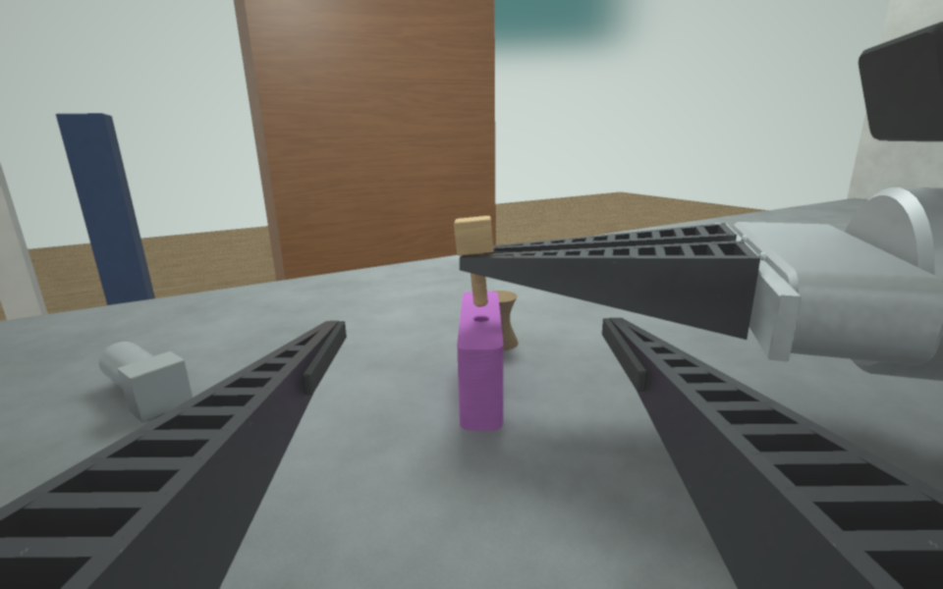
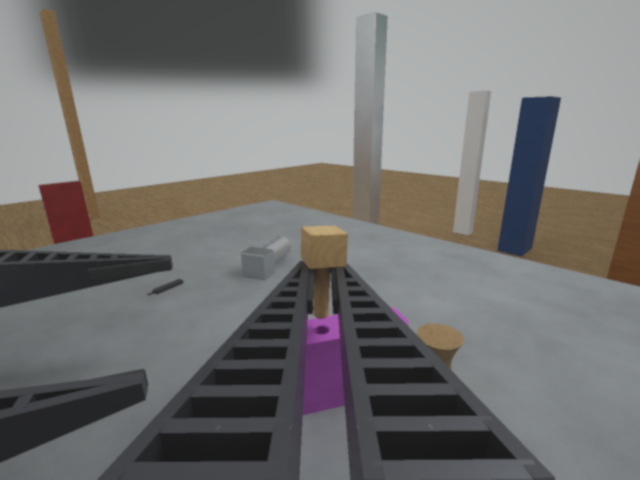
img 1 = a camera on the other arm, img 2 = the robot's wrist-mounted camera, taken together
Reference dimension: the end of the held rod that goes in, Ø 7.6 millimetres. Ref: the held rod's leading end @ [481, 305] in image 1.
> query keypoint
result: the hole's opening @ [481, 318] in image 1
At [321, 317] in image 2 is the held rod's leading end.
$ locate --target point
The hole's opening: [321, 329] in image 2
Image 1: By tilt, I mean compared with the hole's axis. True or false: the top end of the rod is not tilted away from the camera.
False
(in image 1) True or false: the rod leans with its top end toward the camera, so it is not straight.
False
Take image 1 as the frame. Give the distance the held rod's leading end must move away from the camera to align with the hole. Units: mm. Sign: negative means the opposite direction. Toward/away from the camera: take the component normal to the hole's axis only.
0
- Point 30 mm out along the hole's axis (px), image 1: [480, 262]
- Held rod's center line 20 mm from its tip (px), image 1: [477, 267]
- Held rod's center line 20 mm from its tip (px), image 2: [322, 279]
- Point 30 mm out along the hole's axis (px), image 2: [320, 274]
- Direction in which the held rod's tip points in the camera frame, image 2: [-0.03, 0.97, 0.24]
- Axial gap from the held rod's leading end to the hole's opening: 7 mm
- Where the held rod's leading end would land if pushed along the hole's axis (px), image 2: [321, 329]
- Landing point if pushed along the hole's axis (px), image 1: [481, 318]
